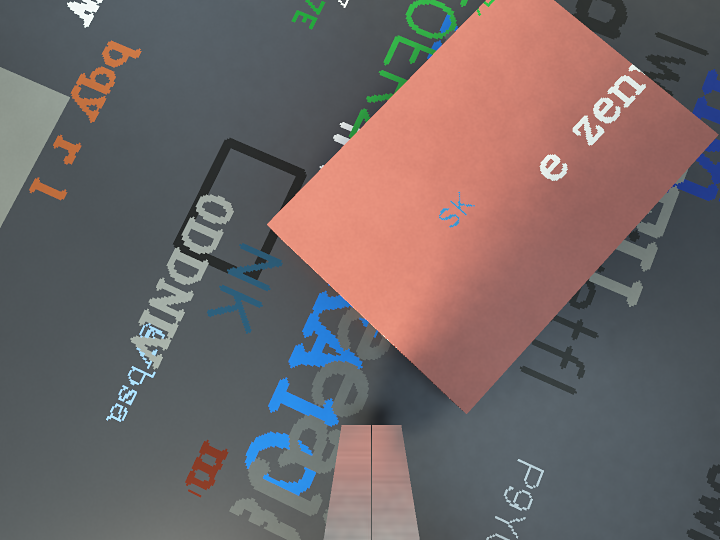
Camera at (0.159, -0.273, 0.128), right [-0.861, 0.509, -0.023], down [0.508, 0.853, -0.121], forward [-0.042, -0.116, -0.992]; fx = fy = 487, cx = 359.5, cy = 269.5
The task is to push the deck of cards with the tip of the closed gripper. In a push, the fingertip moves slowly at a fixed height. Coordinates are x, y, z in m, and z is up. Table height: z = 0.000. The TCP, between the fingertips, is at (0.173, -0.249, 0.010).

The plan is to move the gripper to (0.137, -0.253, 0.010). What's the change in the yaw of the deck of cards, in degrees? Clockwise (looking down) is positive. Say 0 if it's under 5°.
-16
